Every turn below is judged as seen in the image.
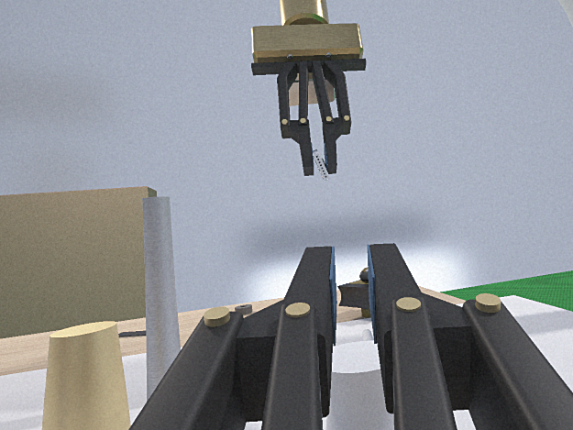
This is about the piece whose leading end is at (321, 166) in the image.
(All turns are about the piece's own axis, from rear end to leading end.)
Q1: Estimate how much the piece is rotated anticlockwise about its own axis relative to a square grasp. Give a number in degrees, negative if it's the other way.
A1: 19
